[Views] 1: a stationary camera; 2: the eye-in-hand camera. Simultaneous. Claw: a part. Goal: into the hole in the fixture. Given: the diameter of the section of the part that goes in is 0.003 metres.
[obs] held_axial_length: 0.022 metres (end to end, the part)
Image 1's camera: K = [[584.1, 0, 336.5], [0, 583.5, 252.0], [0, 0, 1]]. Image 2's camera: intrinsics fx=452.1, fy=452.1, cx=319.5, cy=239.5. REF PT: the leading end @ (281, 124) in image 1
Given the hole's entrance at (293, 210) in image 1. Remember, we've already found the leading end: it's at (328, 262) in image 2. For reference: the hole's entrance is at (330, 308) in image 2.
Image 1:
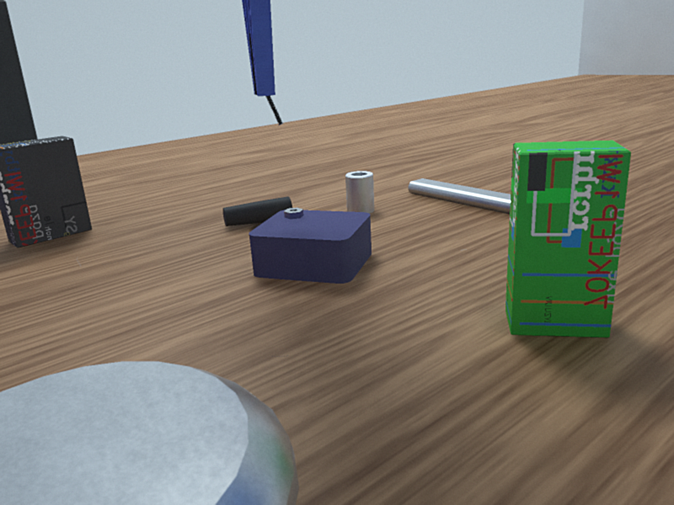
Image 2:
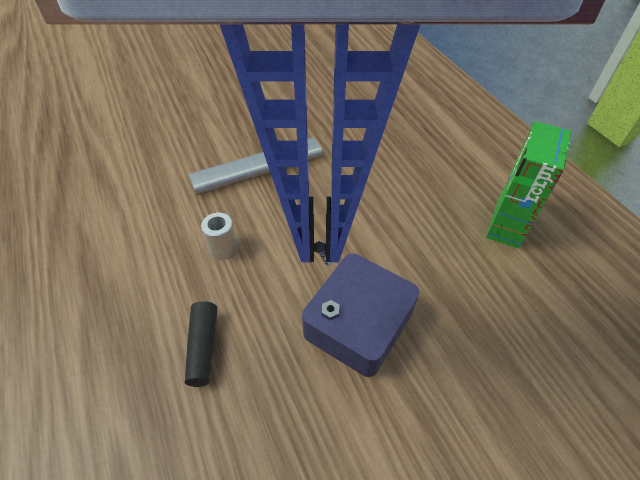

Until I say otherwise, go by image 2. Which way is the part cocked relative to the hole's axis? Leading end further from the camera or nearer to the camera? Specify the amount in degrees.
Further, 19°
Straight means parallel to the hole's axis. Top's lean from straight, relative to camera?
19° toward the camera.
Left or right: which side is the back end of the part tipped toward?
Left
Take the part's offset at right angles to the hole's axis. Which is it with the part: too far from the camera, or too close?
Too close to the camera, 2.4 mm.
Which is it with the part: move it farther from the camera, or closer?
Move it farther from the camera, 2.4 mm.
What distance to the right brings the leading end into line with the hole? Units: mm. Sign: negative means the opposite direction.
1.8
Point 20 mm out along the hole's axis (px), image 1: (290, 173)
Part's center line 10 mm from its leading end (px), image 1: (272, 106)
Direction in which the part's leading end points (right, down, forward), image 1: [0.41, 0.88, 0.23]
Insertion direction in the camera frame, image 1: [0.06, 0.94, 0.34]
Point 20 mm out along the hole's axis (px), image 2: (331, 288)
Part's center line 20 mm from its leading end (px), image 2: (320, 248)
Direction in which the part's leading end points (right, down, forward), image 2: [0.17, 0.32, 0.93]
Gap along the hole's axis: 45.1 mm
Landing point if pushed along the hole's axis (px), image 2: (326, 312)
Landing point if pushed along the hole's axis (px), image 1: (288, 209)
